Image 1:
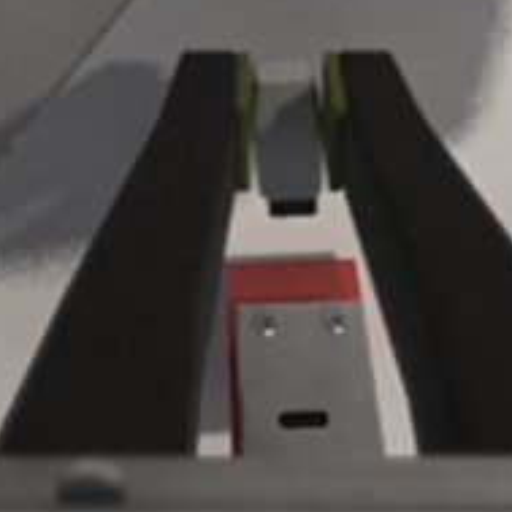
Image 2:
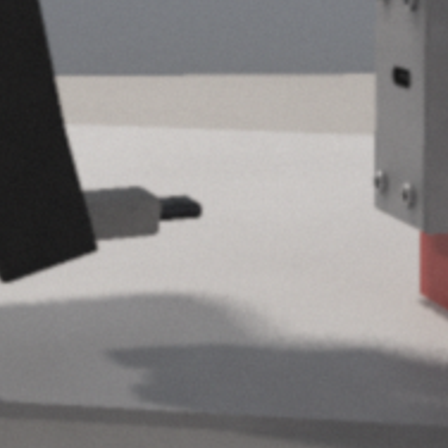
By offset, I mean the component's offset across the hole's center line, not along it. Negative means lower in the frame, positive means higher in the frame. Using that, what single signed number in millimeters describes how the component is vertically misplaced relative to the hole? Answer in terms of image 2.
-18.5 mm
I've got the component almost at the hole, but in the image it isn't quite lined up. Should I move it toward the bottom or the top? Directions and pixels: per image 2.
top
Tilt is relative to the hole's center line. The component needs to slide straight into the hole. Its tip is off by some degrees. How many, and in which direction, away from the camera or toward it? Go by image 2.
5 degrees, away from the camera.
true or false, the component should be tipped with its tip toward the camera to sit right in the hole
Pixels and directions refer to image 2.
true
